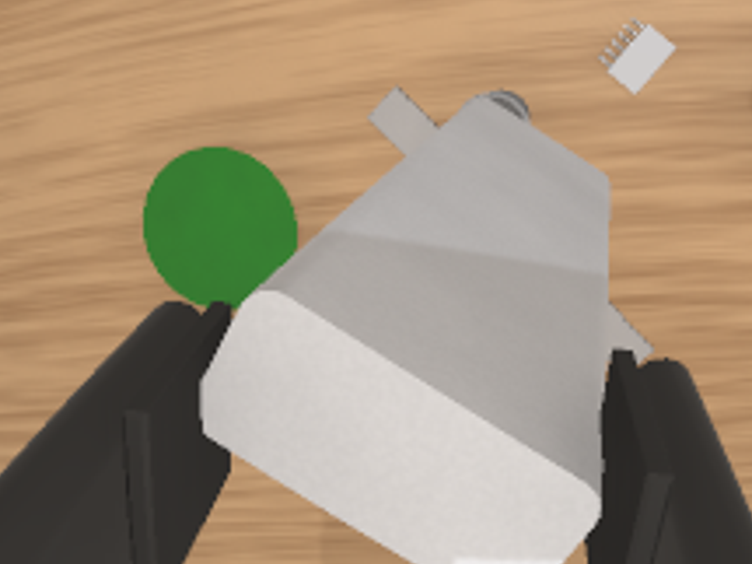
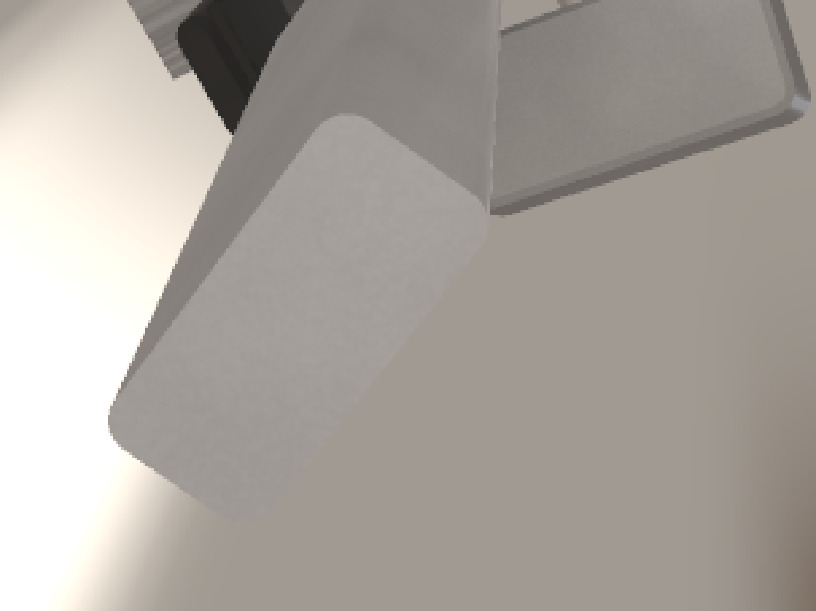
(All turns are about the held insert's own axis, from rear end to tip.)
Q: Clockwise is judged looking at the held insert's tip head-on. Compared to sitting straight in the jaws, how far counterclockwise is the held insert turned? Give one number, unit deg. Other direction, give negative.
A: +25.1
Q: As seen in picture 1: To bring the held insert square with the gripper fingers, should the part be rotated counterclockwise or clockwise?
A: Counterclockwise
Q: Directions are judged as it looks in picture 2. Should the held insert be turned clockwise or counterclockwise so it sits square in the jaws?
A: Clockwise
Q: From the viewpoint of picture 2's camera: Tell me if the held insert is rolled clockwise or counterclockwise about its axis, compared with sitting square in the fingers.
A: Counterclockwise
